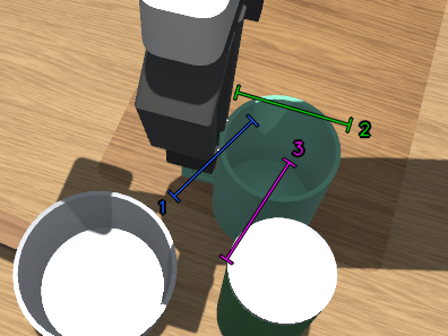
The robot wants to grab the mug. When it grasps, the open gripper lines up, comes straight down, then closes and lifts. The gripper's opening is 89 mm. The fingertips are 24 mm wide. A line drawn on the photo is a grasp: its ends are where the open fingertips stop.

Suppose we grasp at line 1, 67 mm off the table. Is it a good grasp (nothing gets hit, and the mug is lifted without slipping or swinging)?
No
